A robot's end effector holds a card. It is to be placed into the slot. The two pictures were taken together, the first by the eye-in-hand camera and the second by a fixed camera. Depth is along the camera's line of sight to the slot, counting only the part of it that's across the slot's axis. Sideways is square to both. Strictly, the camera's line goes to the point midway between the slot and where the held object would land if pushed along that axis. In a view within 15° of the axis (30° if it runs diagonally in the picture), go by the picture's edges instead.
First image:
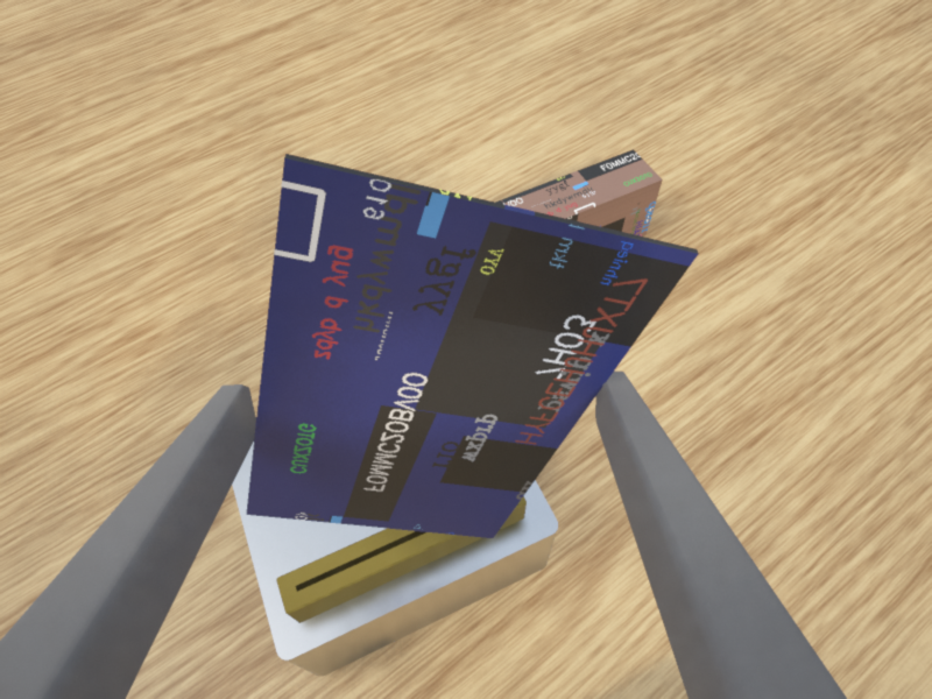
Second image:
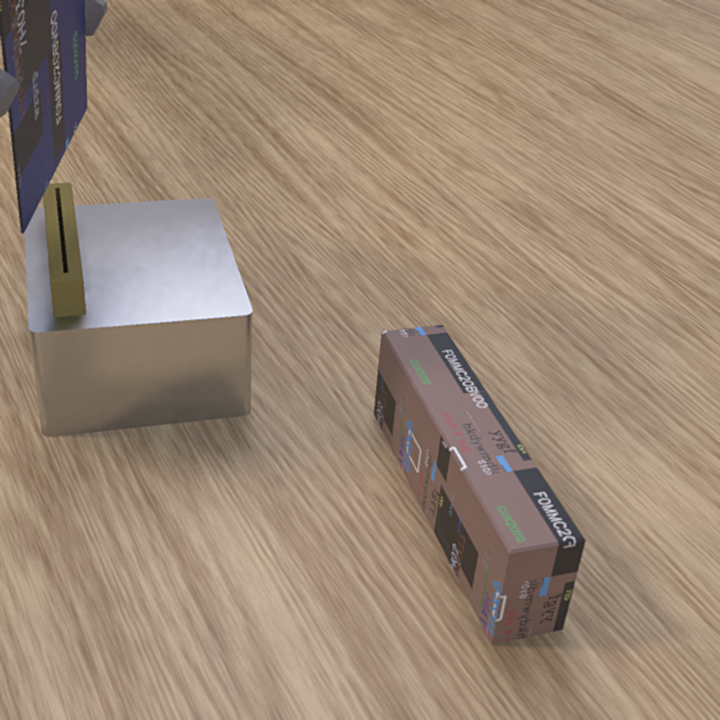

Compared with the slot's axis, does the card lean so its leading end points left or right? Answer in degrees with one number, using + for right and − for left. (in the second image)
-1
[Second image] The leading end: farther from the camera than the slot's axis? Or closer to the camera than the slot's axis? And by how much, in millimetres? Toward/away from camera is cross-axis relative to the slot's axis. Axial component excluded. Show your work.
The second image: leading end at (55, 167), slot at (61, 227)
The first image: leading end at (375, 525), slot at (404, 539)
Let g be the gap along the axis, d the offset away from the second image's camera, and s the offset to the right in the second image
s ≈ 0.1 mm
In the second image it looks 17.4 mm out along the axis: 0.89 g + 0.46 d = 17.4
In the first image it looks -4.8 mm across the axis (right is positive): -1.0 d - 0.01 s = -4.8
Solving: g = 17.1 mm, d = 4.8 mm
Final answer: Farther, 4.8 mm
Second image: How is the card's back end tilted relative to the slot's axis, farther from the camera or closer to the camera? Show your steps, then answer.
If it were straight, the card would be seen about 65° from end-on
It's seen about 44° from end-on
Its back end leans 65 - 44 = 21° closer to the camera, so its leading end points farther from the camera
Final answer: Closer
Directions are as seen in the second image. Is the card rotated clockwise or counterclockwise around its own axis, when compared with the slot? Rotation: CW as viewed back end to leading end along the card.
Clockwise
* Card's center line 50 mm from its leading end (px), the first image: (434, 385)
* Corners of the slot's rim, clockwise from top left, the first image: (298, 584), (501, 492), (504, 497), (300, 590)
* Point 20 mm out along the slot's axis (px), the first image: (394, 512)
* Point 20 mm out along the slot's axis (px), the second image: (55, 165)
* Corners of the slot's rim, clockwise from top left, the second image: (55, 189), (59, 188), (68, 271), (63, 271)
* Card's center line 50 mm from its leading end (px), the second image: (47, 28)
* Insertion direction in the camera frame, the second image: [-0.07, 0.82, 0.56]
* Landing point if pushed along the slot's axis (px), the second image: (60, 220)
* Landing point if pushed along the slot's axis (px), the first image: (386, 547)
